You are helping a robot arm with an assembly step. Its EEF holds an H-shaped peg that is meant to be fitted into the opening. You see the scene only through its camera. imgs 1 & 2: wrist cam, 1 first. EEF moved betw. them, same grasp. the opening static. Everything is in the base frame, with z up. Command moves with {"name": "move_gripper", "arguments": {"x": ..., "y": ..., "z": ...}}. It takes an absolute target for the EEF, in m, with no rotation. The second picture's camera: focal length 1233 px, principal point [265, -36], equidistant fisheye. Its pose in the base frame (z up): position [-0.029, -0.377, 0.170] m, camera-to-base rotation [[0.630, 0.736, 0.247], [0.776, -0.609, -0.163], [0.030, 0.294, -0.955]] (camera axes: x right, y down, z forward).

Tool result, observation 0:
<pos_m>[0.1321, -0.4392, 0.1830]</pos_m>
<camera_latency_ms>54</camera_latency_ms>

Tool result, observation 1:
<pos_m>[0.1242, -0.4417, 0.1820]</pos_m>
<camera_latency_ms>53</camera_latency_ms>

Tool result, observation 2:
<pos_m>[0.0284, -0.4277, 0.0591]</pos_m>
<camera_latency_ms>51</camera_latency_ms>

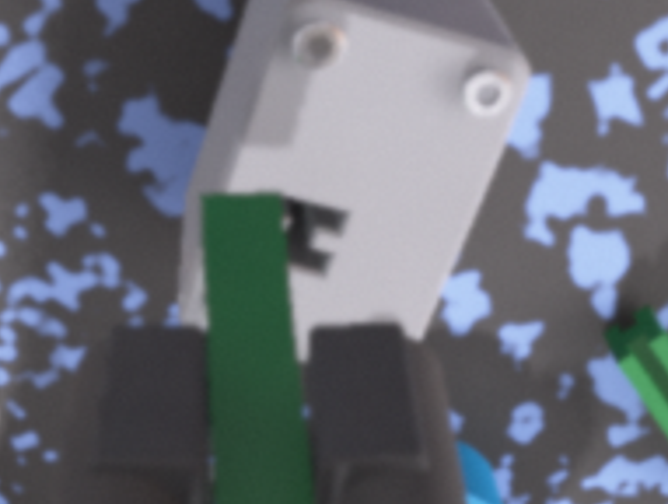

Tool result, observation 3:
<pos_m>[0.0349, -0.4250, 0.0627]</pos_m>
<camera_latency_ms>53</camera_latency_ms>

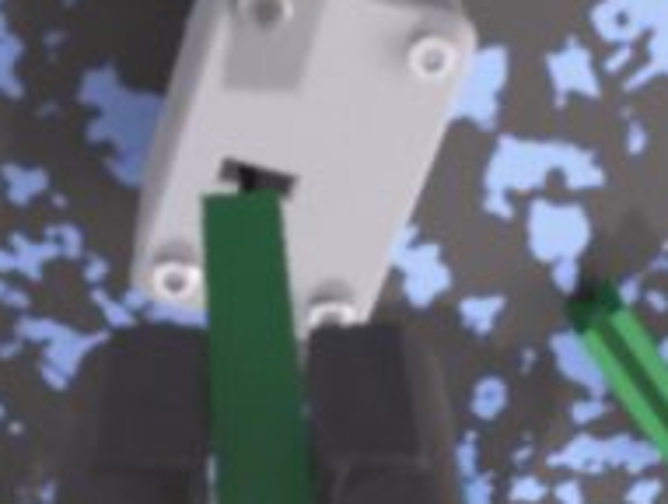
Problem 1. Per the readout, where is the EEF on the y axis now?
-0.4250 m
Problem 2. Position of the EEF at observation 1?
[0.1242, -0.4417, 0.1820]
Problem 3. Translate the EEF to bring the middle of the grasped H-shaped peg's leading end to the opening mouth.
{"name": "move_gripper", "arguments": {"x": 0.0384, "y": -0.4264, "z": 0.0513}}
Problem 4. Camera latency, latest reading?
53 ms
